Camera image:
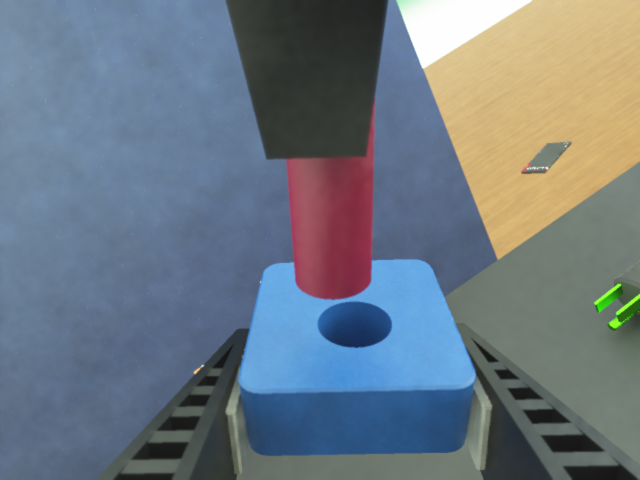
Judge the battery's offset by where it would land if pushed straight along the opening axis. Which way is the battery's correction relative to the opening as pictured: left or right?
Right
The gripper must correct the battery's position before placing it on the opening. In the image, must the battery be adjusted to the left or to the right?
To the right
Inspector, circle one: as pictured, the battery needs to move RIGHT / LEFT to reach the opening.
Right
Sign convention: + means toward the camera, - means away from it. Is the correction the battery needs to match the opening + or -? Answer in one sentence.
The correction is -.
